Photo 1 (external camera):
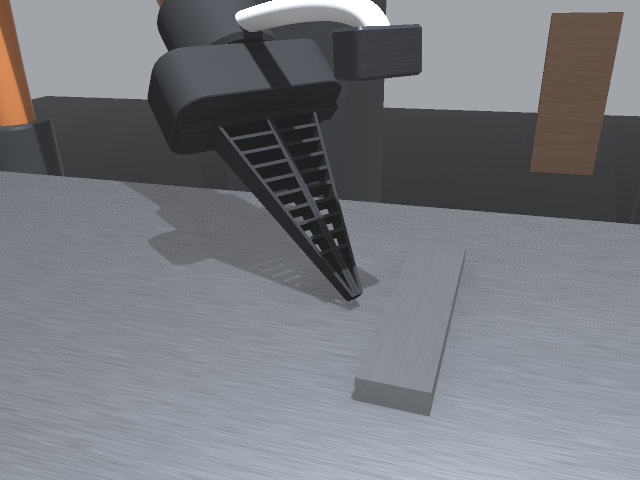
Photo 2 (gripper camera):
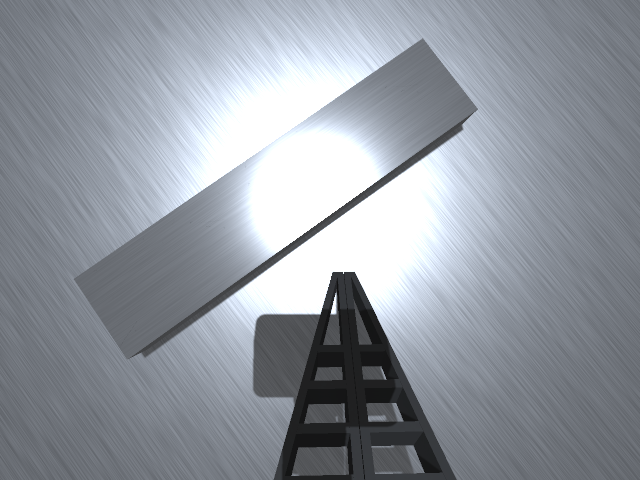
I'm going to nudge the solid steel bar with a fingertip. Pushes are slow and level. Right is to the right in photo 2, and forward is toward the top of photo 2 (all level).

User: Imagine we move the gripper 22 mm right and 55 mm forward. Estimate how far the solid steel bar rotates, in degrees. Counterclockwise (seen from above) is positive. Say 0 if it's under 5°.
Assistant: 9

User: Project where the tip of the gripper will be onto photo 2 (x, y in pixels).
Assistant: (401, 130)
